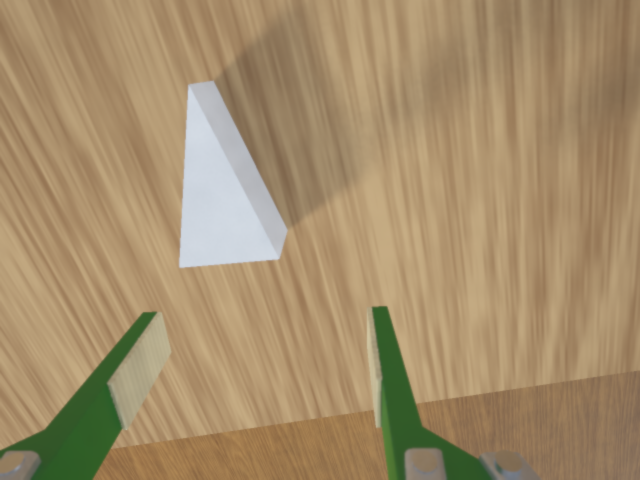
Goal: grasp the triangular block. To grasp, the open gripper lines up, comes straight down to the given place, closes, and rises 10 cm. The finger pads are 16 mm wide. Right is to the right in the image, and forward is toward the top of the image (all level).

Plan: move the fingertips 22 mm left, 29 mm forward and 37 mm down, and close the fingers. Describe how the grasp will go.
It's held firmly, and lifts cleanly.
